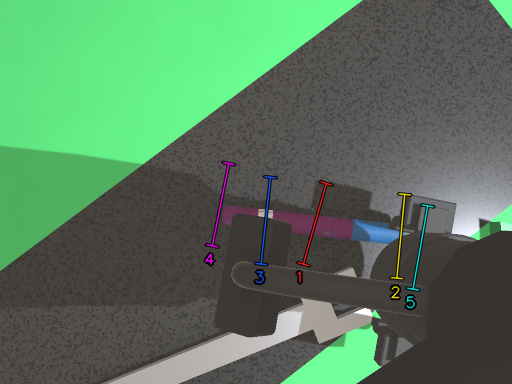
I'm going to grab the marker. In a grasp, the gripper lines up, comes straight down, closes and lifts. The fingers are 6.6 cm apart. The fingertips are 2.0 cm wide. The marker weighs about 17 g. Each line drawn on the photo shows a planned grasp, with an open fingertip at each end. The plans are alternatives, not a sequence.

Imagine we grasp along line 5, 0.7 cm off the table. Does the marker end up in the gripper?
No.

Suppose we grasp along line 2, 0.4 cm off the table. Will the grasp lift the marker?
Yes.

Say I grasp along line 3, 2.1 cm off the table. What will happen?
The fingers miss it, and close on air.
